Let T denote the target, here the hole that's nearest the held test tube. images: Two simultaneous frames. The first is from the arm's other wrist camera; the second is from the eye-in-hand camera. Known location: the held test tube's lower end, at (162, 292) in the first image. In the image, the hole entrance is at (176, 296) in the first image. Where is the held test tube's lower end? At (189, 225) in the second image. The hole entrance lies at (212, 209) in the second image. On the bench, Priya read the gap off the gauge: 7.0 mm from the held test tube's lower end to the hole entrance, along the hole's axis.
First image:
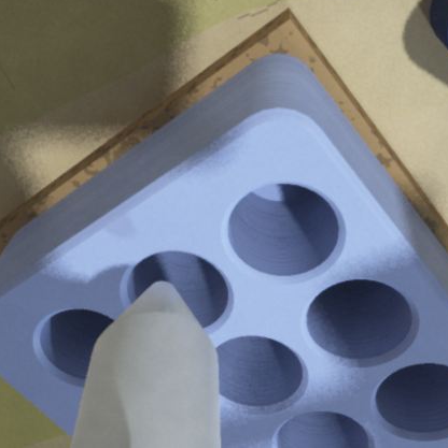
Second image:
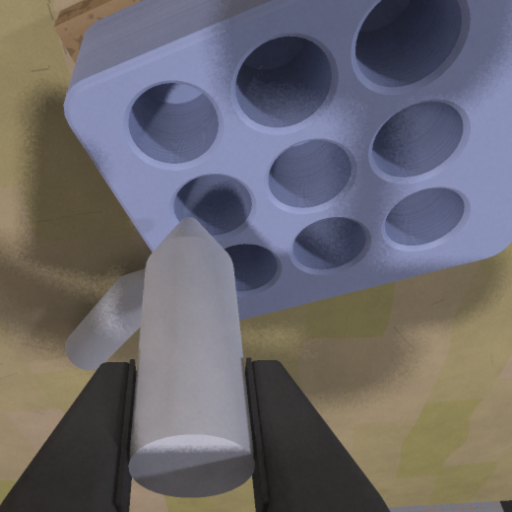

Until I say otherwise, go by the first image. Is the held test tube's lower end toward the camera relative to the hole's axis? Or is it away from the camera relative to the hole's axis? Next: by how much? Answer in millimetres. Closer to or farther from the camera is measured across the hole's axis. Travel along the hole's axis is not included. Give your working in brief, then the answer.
The first image: leading end at (162, 292), hole at (176, 296)
The second image: leading end at (189, 225), hole at (212, 209)
Let g be the gap along the axis, d the offset away from the first image's camera, and s the offset to the right in the first image
s ≈ -3.3 mm
In the first image it looks -0.3 mm out along the axis: 0.65 g + 0.76 d + 0.01 s = -0.3
In the second image it looks -7.1 mm across the axis (right is positive): 0.84 d + 0.54 s = -7.1
Solving: g = 7.0 mm, d = -6.3 mm
Answer: toward, 6.3 mm
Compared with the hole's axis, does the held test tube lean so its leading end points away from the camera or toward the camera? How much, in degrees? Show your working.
If it were straight, the held test tube would be seen about 40° from end-on
It's seen about 38° from end-on
Its tail end leans 40 - 38 = 2° toward the camera, so its leading end points away from the camera
Answer: away, 2 degrees
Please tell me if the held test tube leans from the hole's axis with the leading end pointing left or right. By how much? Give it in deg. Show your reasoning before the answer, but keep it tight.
Leading end at (162, 292)
30 mm back along its center line: (150, 405)
If it were straight, that would be at (133, 408)
The difference has a component of 16.5 px right
At about 6.02 px/mm, that's 16.5 / 6.02 = 2.7 mm
Its tail end leans asin(2.7 / 30) = 5° that way, so its leading end points left
Answer: left, 5 degrees
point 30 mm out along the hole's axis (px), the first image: (153, 404)
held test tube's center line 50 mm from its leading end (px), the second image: (190, 362)
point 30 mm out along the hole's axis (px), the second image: (217, 285)
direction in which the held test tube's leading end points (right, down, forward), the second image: [-0.01, -0.67, 0.74]
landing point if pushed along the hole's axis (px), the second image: (188, 209)
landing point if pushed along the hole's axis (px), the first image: (167, 271)
